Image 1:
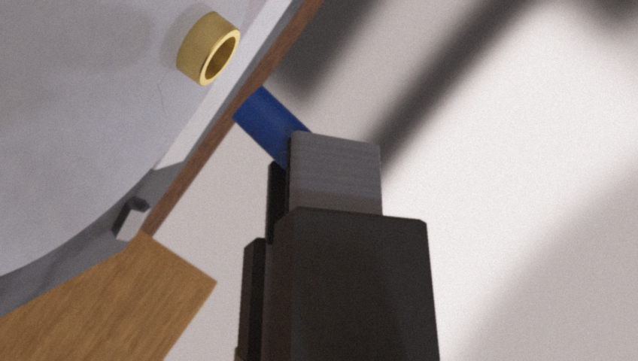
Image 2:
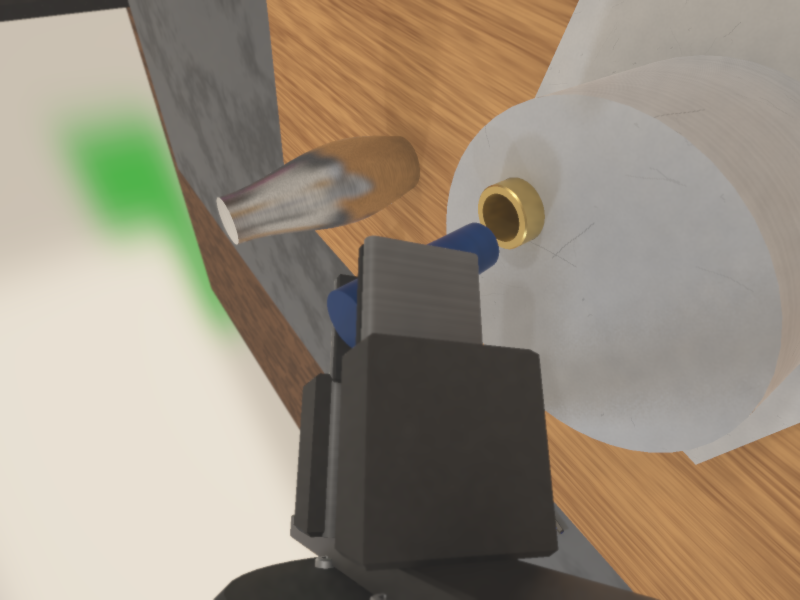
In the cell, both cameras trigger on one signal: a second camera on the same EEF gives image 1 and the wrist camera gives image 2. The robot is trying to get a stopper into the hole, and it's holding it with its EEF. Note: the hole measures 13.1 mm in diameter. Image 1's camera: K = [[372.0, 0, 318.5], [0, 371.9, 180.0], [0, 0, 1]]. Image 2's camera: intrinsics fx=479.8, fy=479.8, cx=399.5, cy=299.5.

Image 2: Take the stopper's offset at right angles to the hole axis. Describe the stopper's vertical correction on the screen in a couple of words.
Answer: Move it up
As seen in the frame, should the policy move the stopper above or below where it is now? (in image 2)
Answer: Above
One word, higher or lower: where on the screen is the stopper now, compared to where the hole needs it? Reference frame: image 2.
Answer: lower
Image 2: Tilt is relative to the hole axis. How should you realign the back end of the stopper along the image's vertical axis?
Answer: Tilt it up
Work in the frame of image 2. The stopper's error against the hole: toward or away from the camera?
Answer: Toward
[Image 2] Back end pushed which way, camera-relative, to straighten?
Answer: Away from the camera.
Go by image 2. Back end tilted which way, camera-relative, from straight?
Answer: Toward the camera.
